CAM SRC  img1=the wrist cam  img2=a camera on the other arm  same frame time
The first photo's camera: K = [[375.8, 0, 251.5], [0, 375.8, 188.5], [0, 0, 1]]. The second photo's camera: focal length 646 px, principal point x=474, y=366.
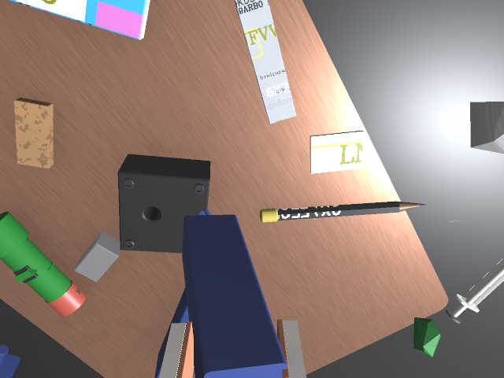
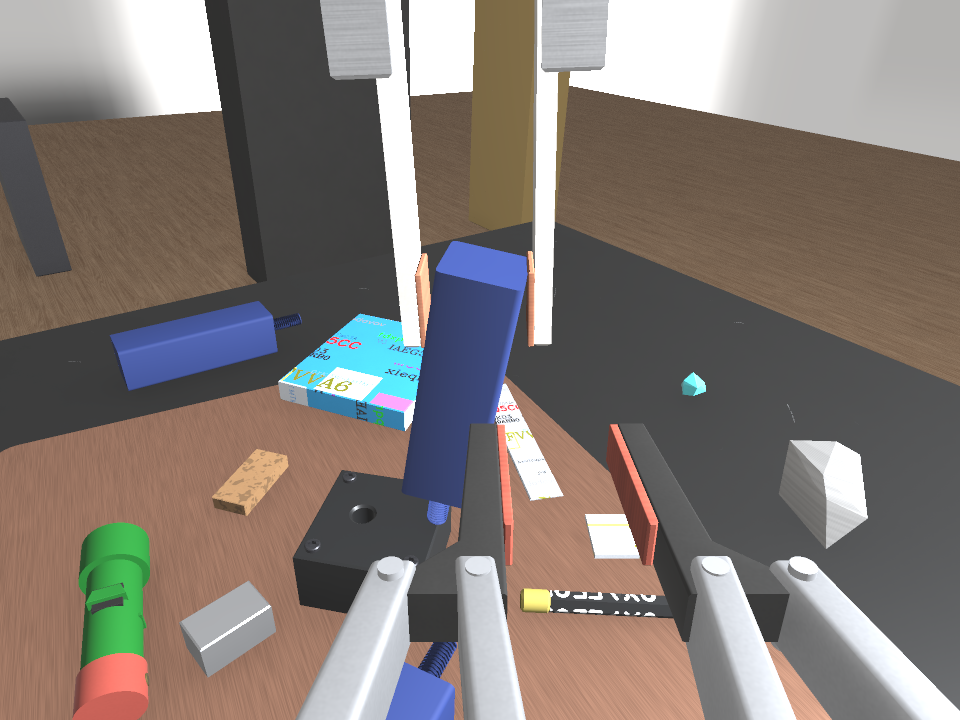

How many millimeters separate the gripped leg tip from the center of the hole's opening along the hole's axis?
1.8 mm

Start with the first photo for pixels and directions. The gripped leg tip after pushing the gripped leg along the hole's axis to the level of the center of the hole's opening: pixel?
x=204, y=214

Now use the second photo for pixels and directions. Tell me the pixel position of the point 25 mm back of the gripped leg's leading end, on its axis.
x=446, y=469

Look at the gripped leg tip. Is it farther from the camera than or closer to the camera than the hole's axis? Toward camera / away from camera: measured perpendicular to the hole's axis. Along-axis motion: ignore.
closer

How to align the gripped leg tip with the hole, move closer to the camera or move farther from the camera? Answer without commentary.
farther

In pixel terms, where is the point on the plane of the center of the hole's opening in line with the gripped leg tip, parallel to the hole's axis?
x=436, y=521

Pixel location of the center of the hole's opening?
x=363, y=513

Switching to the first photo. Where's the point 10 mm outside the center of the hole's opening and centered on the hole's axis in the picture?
x=148, y=223

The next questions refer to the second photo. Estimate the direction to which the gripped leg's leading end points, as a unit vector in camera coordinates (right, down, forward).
[-0.17, 0.83, 0.53]

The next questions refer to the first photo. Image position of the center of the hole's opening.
x=151, y=214

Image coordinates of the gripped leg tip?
x=204, y=215

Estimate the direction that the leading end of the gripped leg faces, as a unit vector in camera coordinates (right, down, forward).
[-0.22, -0.46, 0.86]

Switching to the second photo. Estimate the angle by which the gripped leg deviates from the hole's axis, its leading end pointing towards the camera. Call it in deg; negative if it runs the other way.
-3

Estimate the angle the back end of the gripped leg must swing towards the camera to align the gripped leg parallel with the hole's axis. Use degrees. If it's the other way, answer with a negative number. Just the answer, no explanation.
-3

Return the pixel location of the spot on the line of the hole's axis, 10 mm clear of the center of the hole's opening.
x=361, y=494

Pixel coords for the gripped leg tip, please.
x=436, y=517

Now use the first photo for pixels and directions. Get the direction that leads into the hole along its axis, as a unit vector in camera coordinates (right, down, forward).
[-0.09, -0.45, 0.89]

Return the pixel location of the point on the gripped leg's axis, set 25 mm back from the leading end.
x=210, y=241
